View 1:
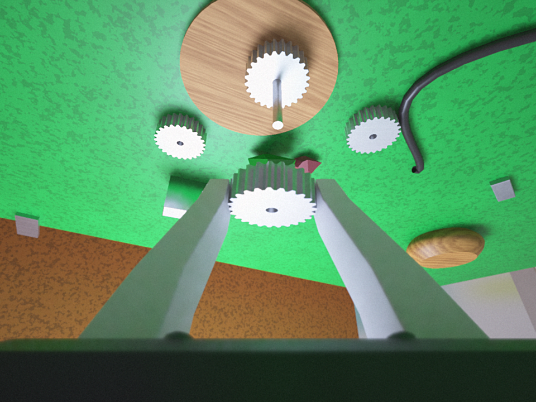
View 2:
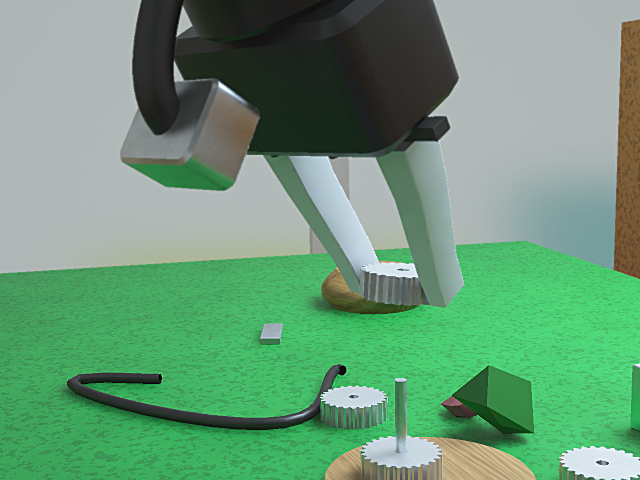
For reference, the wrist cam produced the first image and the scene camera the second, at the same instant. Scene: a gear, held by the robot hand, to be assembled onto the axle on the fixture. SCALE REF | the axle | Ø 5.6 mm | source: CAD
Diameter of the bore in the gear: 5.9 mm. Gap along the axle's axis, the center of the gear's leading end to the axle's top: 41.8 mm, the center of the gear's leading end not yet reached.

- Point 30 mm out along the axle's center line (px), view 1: [278, 169]
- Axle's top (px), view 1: [277, 125]
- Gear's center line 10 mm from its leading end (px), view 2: [402, 275]
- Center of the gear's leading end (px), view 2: [401, 296]
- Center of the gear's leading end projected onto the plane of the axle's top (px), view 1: [272, 121]
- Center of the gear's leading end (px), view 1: [272, 185]
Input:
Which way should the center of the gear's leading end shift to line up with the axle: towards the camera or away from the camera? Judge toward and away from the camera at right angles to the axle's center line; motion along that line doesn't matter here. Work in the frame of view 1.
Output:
Away
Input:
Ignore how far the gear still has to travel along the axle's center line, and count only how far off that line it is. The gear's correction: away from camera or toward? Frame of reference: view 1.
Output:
Away from the camera.
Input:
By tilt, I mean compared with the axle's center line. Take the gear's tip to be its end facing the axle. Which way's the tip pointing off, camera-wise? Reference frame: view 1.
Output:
Toward the camera.
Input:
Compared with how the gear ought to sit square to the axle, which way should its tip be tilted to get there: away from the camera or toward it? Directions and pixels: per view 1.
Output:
Away from the camera
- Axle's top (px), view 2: [400, 379]
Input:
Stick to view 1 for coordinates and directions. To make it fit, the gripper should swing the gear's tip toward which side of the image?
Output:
Left
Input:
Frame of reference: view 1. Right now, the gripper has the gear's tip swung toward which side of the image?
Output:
Right
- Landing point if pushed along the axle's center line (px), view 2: [402, 382]
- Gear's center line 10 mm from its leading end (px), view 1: [272, 205]
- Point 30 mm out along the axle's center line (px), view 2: [400, 318]
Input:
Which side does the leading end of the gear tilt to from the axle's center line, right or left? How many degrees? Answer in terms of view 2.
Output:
4° left
